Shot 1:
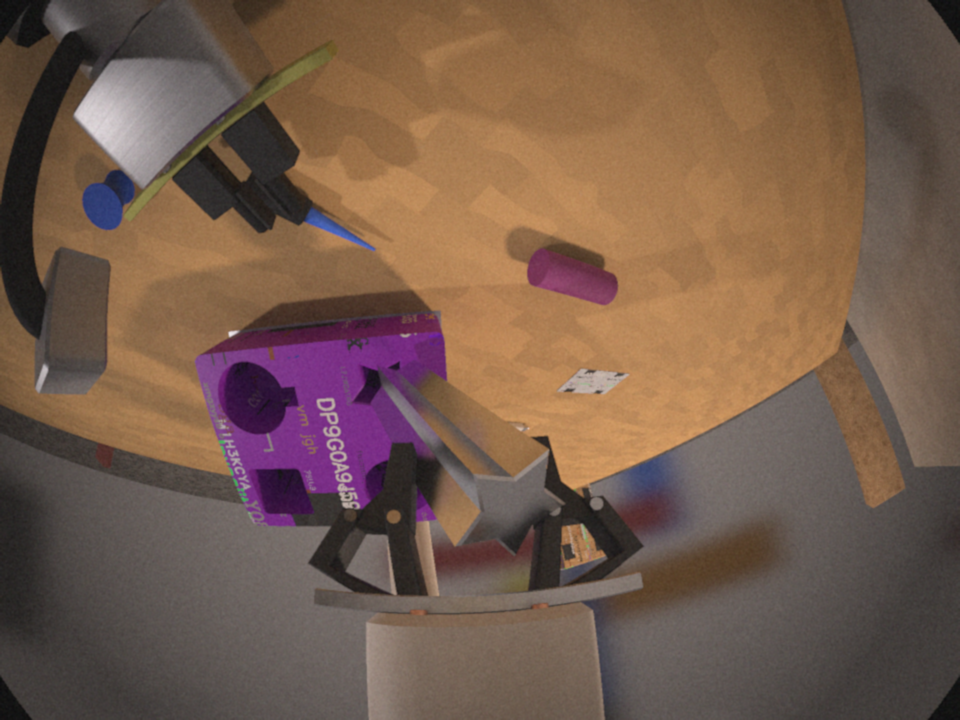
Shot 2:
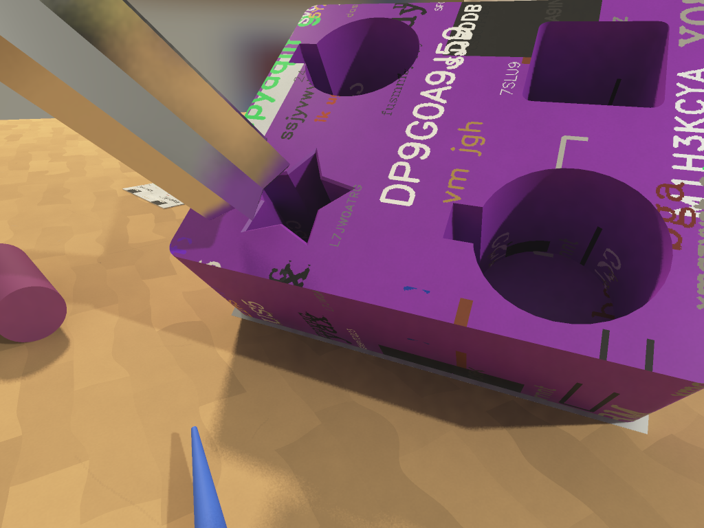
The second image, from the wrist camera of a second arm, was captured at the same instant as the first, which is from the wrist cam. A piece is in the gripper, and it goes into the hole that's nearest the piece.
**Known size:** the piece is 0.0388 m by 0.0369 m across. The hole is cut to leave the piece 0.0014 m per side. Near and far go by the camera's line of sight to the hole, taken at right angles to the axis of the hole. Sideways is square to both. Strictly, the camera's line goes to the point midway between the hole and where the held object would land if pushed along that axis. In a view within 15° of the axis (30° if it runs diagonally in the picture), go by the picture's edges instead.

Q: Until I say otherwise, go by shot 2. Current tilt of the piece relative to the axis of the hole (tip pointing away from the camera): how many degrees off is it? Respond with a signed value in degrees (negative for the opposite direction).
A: -9
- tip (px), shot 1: (398, 387)
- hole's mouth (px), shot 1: (382, 389)
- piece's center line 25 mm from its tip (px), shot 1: (409, 399)
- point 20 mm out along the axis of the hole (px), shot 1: (380, 402)
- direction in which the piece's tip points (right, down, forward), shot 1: [-0.44, -0.19, 0.88]
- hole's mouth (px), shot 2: (293, 195)
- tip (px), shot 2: (248, 183)
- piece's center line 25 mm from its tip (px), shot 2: (196, 140)
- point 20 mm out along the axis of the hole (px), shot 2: (274, 161)
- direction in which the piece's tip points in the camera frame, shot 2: [0.50, 0.42, 0.75]
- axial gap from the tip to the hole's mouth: 12.5 mm
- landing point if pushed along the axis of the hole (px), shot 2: (261, 203)
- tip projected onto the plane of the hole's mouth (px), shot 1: (399, 380)

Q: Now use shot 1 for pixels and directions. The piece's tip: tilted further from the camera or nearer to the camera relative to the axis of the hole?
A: further

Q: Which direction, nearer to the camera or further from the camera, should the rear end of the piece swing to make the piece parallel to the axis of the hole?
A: further
